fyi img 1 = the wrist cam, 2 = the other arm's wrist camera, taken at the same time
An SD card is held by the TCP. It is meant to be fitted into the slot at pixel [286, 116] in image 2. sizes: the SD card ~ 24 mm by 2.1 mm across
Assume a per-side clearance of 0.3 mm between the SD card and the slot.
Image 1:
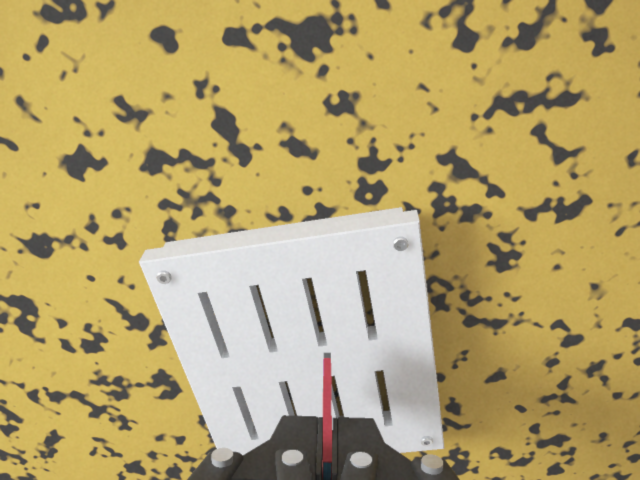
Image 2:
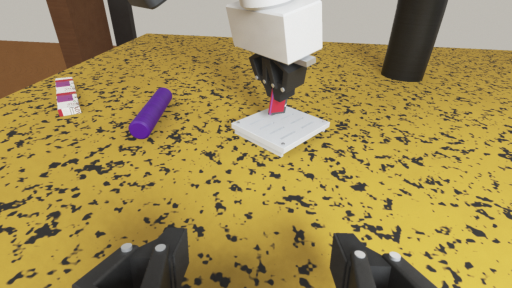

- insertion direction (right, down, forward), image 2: [-0.04, 0.86, 0.51]

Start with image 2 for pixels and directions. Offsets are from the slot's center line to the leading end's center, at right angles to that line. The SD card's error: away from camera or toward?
Toward the camera.
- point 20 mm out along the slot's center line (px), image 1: [336, 458]
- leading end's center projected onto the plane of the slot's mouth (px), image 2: [275, 121]
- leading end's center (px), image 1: [326, 380]
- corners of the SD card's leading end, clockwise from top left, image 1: [323, 351], [331, 351], [329, 405], [322, 405]
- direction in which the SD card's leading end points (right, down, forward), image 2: [-0.13, 0.90, 0.42]

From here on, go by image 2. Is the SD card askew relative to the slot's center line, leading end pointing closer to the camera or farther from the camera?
closer

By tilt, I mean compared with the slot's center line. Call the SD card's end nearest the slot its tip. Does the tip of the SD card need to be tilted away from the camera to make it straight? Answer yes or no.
yes
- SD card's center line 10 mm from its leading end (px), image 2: [278, 105]

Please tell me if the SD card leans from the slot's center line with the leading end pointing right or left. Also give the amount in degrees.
left, 4°

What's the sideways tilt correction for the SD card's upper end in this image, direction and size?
Left, 4°

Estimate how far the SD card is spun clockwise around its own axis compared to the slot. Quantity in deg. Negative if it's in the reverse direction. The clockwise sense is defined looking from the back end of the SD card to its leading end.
11
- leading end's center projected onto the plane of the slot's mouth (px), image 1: [327, 356]
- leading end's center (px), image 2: [276, 113]

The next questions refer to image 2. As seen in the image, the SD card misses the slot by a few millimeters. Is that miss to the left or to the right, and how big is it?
To the left, 12.4 mm

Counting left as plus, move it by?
-12.4 mm
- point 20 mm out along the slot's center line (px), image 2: [288, 100]
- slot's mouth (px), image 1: [337, 404]
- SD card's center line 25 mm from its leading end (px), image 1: [326, 462]
